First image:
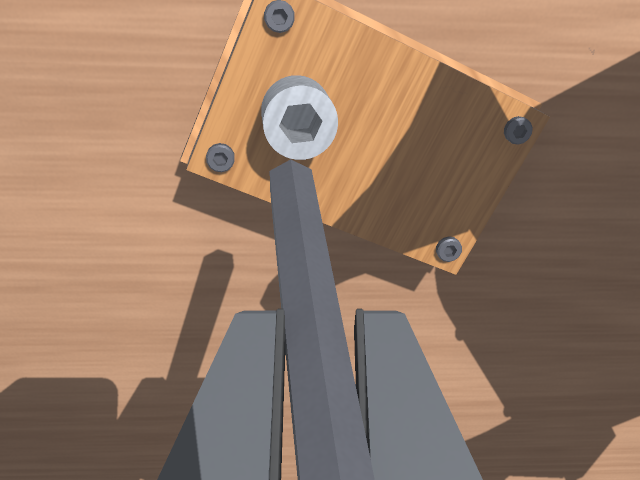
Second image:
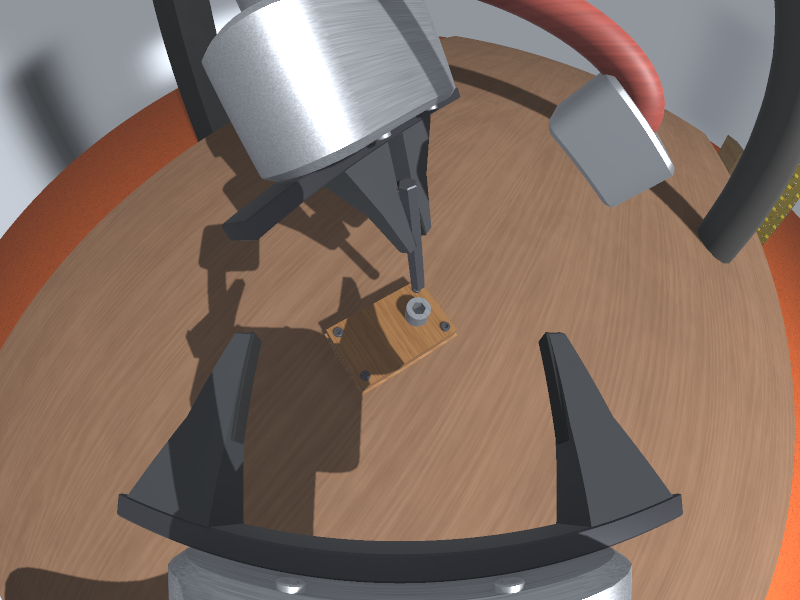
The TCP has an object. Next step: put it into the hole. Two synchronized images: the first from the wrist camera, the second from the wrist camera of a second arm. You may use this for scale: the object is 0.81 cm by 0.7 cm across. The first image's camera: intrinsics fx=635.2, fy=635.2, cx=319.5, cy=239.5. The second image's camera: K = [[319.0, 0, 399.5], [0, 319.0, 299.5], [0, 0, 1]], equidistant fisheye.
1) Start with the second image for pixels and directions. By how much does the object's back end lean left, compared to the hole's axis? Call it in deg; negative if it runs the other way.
11.6
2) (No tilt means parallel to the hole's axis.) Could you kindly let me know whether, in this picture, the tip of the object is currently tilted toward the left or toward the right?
The tip is tilted toward the right.
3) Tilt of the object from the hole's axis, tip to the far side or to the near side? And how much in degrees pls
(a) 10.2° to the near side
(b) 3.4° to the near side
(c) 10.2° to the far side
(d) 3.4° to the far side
b
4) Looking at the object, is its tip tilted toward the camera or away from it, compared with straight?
toward
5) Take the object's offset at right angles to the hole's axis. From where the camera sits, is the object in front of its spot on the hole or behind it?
behind
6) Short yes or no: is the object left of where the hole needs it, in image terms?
Yes
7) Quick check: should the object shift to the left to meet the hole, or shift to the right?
It should shift to the right.
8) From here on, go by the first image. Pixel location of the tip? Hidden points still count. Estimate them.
(290, 179)
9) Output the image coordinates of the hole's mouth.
(300, 123)
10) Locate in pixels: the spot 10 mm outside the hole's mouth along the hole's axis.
(305, 137)
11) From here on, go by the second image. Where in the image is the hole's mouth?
(418, 308)
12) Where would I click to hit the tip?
(418, 285)
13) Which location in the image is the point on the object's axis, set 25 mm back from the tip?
(415, 254)
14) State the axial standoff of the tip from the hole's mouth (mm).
17.6
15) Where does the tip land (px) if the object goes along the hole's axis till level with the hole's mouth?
(414, 299)
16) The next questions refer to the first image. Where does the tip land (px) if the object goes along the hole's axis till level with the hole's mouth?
(283, 149)
